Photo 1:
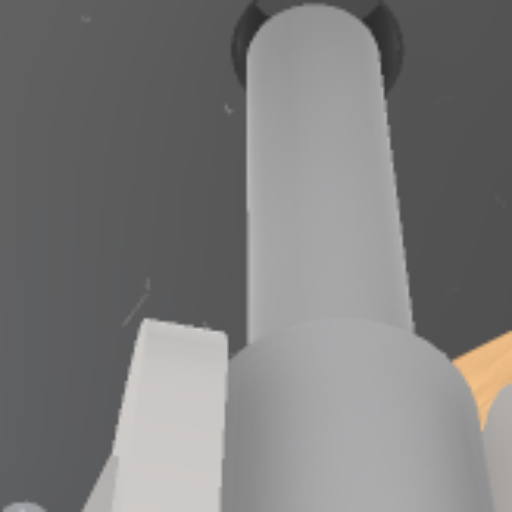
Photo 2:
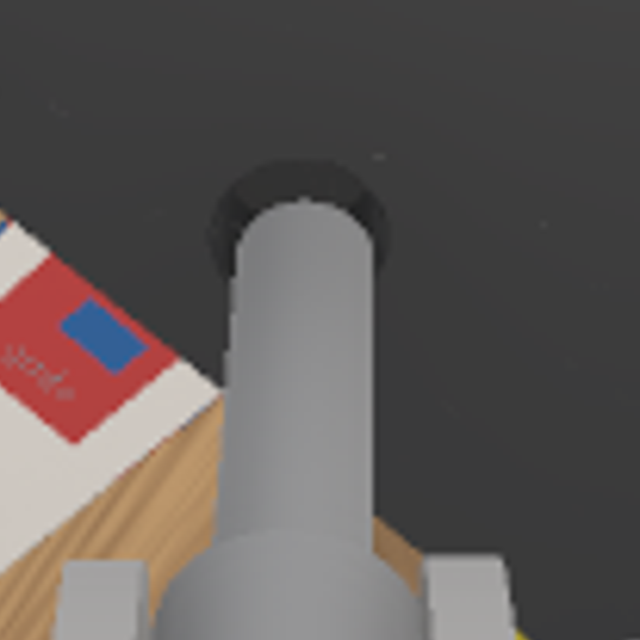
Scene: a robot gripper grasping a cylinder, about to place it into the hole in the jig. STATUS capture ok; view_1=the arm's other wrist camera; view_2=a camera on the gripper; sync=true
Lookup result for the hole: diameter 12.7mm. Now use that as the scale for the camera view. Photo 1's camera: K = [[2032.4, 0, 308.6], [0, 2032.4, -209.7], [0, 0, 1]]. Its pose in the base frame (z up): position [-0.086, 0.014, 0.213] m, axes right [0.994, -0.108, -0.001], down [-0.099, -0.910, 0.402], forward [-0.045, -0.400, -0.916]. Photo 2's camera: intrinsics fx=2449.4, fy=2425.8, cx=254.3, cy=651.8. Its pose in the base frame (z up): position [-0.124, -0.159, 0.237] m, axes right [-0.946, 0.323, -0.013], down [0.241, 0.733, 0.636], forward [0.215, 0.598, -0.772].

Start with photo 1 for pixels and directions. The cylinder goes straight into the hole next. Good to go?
Yes. It's lined up and straight, so guide it straight in.
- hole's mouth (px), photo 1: x=317, y=51
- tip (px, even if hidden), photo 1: x=312, y=56
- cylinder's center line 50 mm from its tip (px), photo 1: x=342, y=504
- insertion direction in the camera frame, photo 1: [0.00, -0.40, 0.92]
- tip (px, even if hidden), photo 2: x=305, y=253
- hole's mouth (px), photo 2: x=299, y=238
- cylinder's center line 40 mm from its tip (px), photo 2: x=290, y=589
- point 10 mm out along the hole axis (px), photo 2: x=299, y=307
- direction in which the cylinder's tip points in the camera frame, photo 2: [0.04, -0.66, 0.75]
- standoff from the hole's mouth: 1.6 mm
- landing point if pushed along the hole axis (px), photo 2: x=305, y=243
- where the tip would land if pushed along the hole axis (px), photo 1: x=312, y=46
